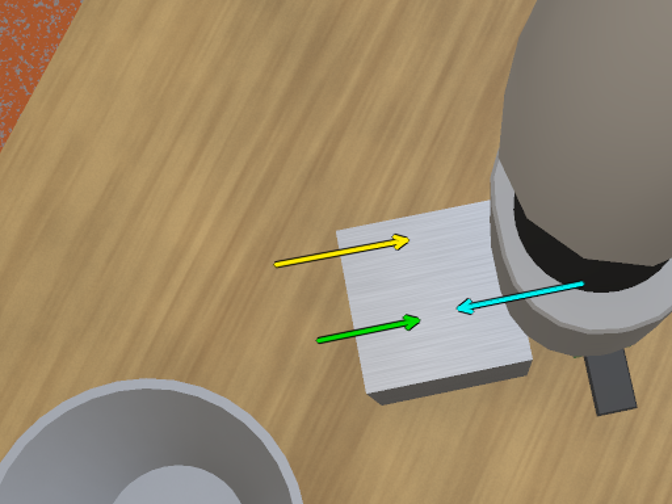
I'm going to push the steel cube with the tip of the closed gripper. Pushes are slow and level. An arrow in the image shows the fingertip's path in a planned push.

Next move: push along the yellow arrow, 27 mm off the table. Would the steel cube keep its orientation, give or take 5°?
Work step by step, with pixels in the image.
The push goes from [276, 264] to [405, 240].
In the image, it goes mostly right.
The center of mass is at [436, 307].
The push's line passes above the center of mass.
Pushing right, above the center of mass, turns it clockwise.
Answer: No.
